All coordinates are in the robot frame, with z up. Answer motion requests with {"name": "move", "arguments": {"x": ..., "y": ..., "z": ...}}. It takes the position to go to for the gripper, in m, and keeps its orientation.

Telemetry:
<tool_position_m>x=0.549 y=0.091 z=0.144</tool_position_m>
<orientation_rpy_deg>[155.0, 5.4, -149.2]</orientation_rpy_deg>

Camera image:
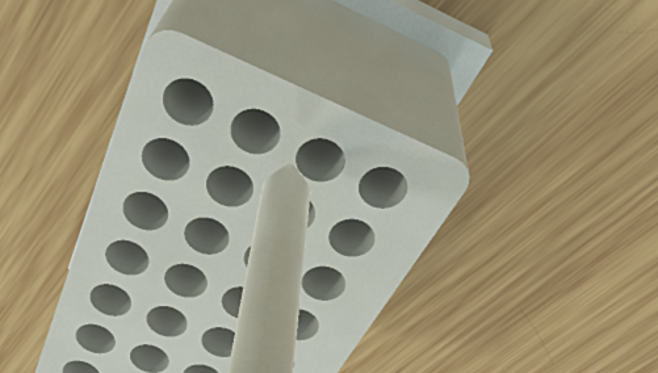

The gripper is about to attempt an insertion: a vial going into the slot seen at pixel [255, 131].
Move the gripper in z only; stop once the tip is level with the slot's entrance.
{"name": "move", "arguments": {"x": 0.549, "y": 0.091, "z": 0.138}}

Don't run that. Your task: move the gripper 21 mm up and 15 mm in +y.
{"name": "move", "arguments": {"x": 0.549, "y": 0.106, "z": 0.165}}
